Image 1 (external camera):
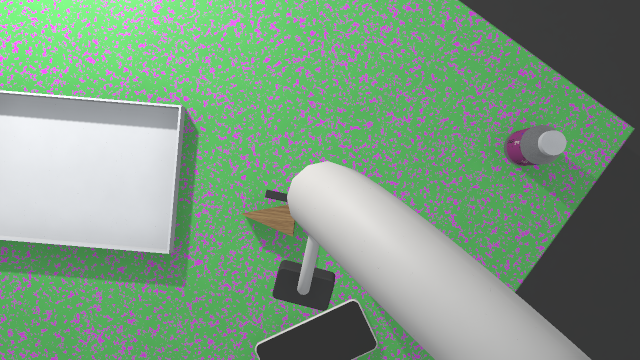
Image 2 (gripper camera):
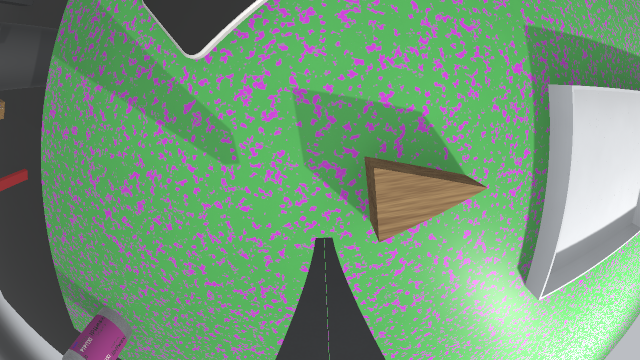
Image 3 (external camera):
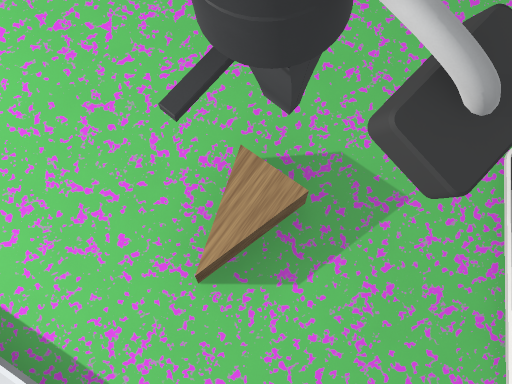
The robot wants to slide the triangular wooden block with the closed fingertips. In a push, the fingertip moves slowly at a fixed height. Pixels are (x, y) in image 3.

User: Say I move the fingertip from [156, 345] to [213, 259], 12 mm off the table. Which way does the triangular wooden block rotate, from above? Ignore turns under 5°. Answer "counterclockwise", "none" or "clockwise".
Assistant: none
